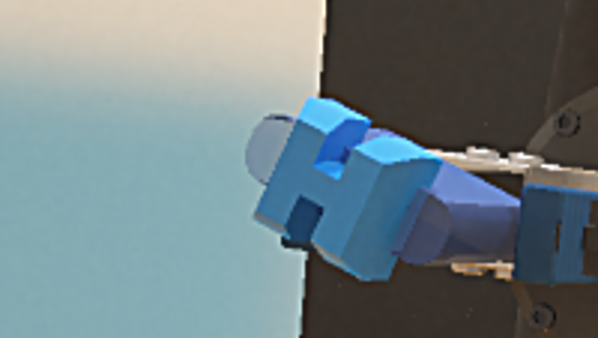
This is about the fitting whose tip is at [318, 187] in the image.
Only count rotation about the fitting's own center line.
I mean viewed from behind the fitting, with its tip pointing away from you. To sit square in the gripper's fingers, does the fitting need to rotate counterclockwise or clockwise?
clockwise
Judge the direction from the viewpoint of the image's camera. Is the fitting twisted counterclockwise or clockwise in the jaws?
clockwise
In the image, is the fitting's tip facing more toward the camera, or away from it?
toward
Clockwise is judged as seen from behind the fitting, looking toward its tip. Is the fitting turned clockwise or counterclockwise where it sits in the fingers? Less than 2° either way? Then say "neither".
counterclockwise
